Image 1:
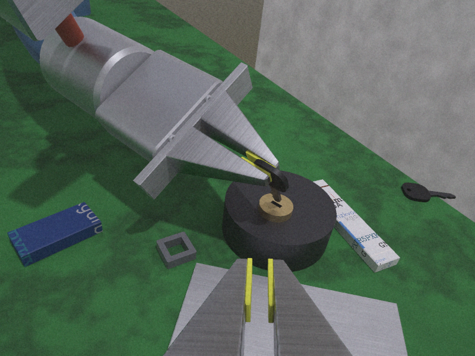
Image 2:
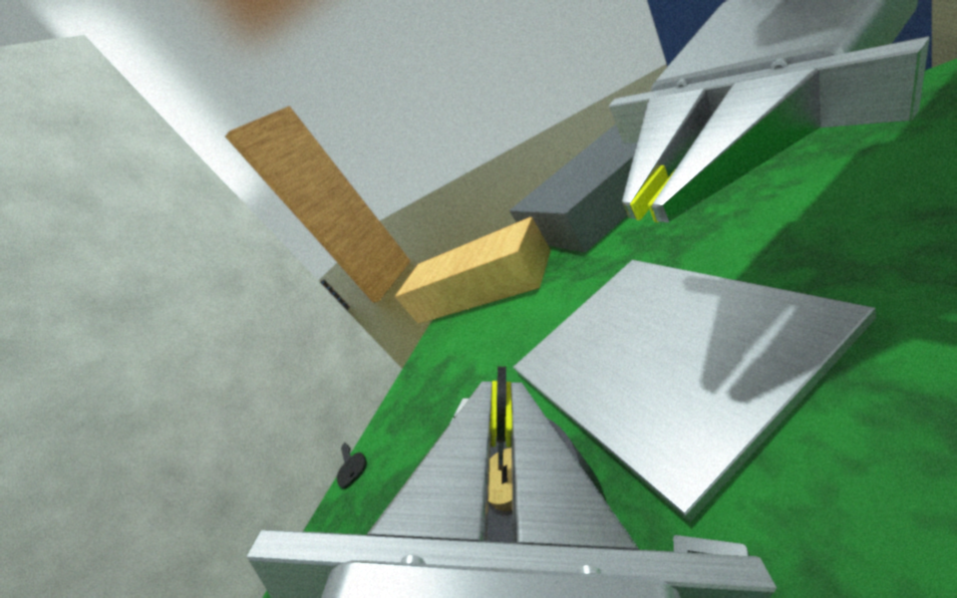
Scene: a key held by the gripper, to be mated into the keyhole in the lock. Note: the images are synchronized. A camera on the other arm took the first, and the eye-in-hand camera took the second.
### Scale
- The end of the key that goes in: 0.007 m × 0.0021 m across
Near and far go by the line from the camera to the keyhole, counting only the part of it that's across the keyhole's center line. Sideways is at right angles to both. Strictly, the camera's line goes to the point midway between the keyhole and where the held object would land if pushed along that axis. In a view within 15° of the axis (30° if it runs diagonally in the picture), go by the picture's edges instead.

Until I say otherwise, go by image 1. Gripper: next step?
Swing the key's back end 11 degrees right and 29 degrees away from the camera, pivoting on its leading end. Shift the key 1 mm away from the camera. Then guide it straight in.
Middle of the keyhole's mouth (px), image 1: [276, 204]
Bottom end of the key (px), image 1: [276, 199]
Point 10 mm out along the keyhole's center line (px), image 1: [278, 192]
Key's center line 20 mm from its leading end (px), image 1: [273, 187]
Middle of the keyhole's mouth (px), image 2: [504, 474]
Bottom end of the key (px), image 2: [500, 468]
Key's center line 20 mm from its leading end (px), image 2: [501, 433]
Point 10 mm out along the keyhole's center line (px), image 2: [491, 460]
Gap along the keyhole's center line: 4 mm
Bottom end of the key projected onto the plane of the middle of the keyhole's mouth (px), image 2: [505, 473]
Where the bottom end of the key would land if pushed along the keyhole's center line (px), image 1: [275, 204]
